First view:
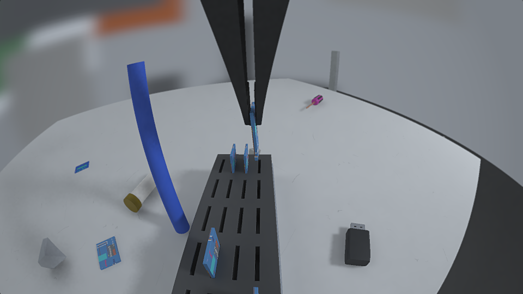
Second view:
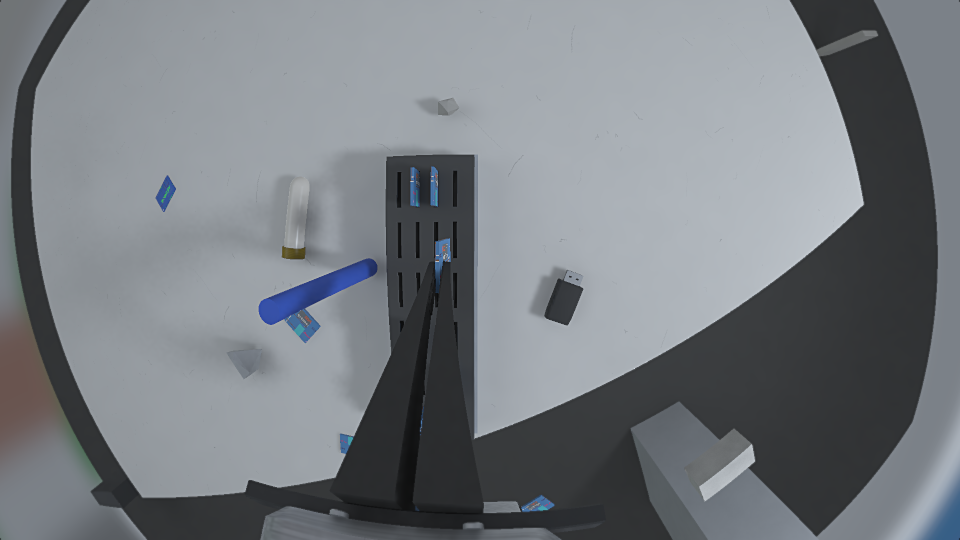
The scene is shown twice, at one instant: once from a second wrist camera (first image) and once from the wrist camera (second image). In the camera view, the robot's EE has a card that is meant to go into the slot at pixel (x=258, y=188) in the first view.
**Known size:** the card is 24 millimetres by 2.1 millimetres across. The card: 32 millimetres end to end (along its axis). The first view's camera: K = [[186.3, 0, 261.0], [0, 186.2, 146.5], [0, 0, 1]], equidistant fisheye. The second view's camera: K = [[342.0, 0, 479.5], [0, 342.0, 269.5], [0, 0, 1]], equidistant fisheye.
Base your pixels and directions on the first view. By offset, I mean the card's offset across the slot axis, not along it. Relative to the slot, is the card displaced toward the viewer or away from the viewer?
Toward the viewer
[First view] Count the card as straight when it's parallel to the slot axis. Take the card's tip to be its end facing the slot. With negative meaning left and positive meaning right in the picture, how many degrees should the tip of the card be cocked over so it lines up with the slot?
-4°
